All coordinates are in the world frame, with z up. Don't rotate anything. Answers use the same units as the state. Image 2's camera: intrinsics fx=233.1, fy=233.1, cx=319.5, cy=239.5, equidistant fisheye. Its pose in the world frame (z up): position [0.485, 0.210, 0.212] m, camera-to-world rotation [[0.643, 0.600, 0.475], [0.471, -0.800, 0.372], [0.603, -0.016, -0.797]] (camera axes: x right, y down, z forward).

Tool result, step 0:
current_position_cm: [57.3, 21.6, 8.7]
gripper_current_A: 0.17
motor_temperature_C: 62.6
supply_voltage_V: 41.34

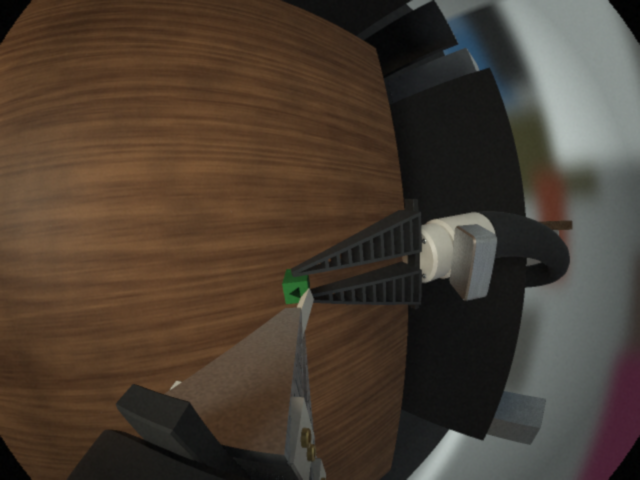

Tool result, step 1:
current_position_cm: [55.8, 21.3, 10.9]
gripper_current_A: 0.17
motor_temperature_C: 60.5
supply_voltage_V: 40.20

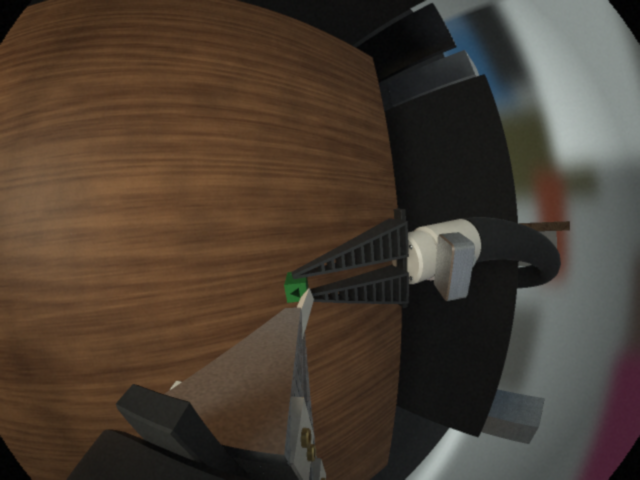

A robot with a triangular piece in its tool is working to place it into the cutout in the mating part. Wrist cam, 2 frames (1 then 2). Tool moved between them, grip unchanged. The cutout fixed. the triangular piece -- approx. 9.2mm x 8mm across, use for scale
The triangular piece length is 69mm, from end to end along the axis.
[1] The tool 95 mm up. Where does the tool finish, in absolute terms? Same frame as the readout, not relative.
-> [55.8, 21.3, 20.4]
